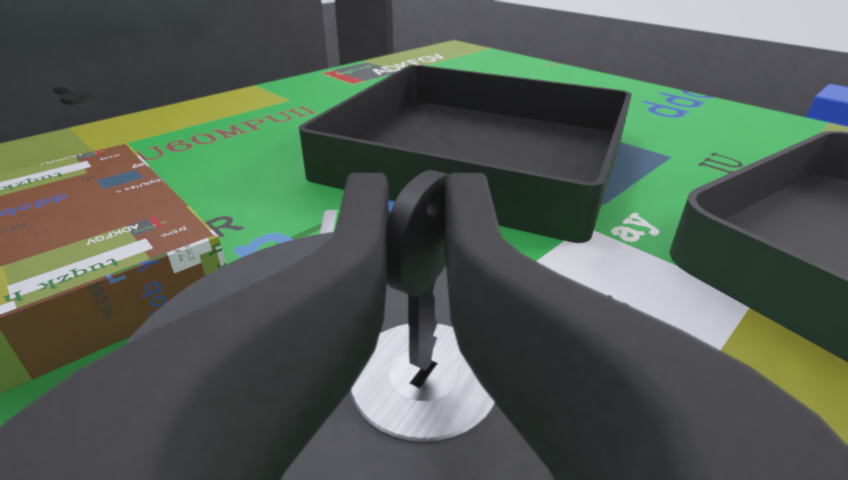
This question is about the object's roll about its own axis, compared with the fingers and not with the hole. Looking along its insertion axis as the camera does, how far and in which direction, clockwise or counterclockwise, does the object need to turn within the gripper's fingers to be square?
It needs to turn 31° counterclockwise in the fingers.
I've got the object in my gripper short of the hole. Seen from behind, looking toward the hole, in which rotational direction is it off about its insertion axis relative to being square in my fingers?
Clockwise
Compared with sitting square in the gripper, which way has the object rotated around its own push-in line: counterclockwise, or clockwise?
It has rotated clockwise, by 31 degrees.
